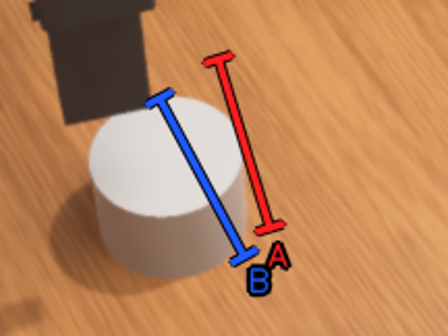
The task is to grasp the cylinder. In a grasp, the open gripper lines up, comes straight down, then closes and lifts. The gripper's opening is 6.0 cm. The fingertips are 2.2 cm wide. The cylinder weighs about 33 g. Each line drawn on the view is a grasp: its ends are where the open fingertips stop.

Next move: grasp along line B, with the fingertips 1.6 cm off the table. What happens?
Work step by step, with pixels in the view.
Open fingertips: (159, 98) and (244, 256)
Way in: clear.
The fingers overlap it by 1.2 cm from their tips.
Width at the pads: 4.0 cm
Once gripped, the pads press on it head-on.
Weight: about 33 g
Center of mass: (169, 187), 0.9 cm horizontally from the middle of where it's gripped
The pads can hold that.
Answer: It's held firmly, and lifts cleanly.
